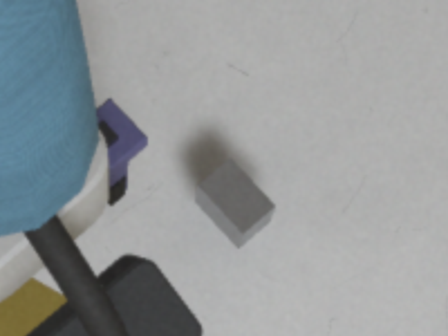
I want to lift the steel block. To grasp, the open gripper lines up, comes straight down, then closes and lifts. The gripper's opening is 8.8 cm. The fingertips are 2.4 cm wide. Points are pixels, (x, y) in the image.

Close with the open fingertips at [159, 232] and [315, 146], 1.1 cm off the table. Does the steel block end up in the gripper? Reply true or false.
true
